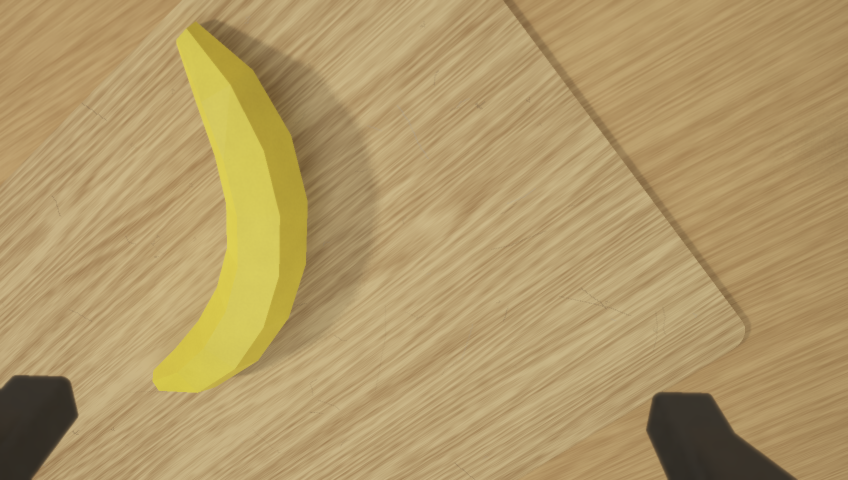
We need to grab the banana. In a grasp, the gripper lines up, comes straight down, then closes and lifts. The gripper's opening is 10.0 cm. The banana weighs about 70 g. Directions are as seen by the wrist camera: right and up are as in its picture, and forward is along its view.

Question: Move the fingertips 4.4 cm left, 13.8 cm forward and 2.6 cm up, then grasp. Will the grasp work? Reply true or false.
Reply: true
